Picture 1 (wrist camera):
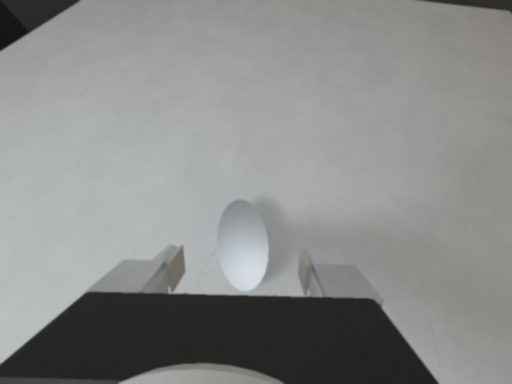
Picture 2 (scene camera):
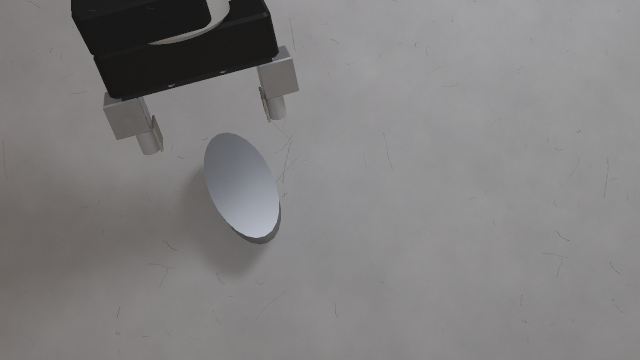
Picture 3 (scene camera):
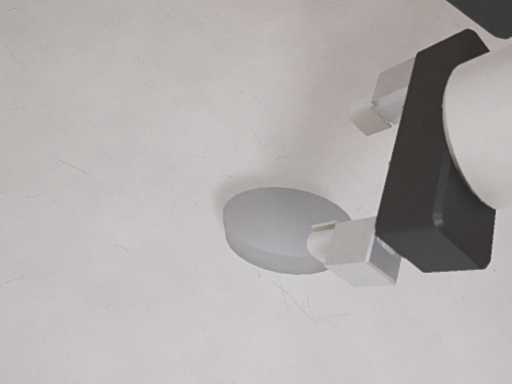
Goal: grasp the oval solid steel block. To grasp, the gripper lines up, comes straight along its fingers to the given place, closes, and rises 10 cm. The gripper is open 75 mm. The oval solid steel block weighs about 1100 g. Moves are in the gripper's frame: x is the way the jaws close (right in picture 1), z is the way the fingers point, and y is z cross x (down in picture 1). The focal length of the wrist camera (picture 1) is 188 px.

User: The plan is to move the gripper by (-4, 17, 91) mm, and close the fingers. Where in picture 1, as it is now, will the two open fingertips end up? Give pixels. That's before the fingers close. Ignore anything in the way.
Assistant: (212, 225) and (277, 226)

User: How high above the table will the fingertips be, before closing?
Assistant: 21 mm

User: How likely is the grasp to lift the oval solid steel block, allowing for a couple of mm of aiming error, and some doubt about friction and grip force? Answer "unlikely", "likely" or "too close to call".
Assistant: likely
